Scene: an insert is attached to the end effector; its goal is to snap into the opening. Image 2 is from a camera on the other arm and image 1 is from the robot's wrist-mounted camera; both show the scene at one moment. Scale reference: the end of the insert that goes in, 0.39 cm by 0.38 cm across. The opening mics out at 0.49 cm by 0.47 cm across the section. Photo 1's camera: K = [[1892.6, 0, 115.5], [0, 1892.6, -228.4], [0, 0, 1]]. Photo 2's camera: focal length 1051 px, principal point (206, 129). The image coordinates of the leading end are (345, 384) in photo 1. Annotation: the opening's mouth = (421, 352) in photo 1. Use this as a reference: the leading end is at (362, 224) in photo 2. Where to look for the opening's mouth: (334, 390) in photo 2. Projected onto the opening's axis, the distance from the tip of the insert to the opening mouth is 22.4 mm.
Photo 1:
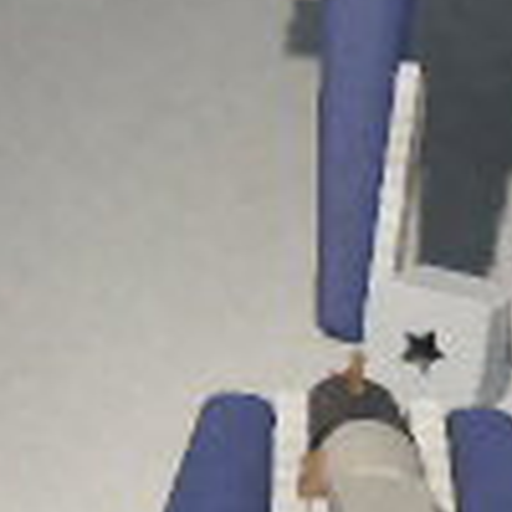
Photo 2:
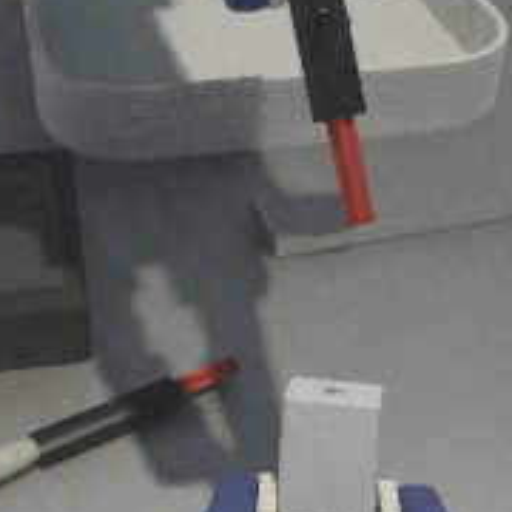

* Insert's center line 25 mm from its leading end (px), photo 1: (354, 415)
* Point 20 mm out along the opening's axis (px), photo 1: (379, 375)
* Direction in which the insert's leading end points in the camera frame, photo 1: [0.09, 0.22, 0.97]
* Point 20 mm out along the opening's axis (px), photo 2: (342, 241)
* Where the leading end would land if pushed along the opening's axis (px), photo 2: (353, 389)
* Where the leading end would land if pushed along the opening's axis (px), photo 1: (396, 358)

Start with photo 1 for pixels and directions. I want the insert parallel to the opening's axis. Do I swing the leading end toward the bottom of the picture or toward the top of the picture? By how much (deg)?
Up, 2°

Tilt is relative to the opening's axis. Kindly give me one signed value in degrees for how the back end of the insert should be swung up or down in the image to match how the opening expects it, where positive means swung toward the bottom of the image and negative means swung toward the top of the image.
+2°

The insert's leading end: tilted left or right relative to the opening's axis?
Left

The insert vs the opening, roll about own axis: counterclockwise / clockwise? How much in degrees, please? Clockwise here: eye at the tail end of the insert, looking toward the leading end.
Hard to tell from this view: somewhere between 13° clockwise and 17° counterclockwise. I'd look again from closer, or from another side.
